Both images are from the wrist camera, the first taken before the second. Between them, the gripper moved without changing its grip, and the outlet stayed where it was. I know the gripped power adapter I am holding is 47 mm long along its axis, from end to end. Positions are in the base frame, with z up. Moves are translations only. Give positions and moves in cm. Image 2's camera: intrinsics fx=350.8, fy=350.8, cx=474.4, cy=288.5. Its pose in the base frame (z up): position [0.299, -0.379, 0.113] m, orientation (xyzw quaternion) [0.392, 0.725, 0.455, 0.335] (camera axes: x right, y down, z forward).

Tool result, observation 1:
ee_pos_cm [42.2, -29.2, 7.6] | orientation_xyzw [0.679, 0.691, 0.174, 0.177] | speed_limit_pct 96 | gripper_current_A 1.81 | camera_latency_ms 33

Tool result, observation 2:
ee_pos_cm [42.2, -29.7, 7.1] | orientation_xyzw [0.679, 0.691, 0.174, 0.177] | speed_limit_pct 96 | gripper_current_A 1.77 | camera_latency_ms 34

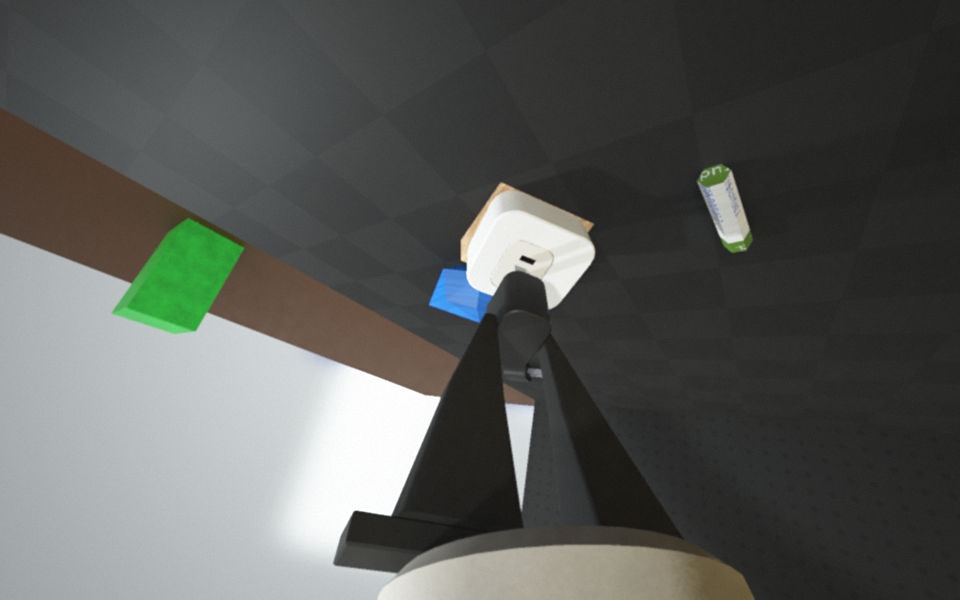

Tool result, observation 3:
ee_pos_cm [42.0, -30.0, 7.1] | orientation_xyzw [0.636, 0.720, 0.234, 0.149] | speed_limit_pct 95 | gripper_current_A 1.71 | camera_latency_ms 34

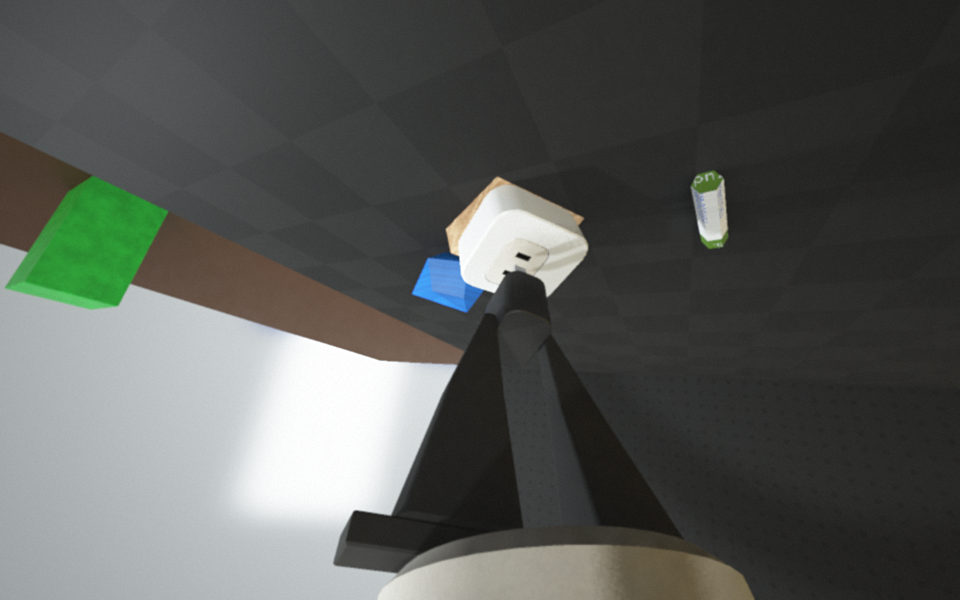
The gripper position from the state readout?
[42.0, -30.0, 7.1]
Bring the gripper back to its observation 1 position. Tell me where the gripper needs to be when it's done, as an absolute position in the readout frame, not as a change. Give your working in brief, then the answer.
Now at [42.0, -30.0, 7.1]
Move by [0.2, 0.8, 0.5]
x: 42.0 + 0.2 = 42.2
y: -30.0 + 0.8 = -29.2
z: 7.1 + 0.5 = 7.6
So: [42.2, -29.2, 7.6]
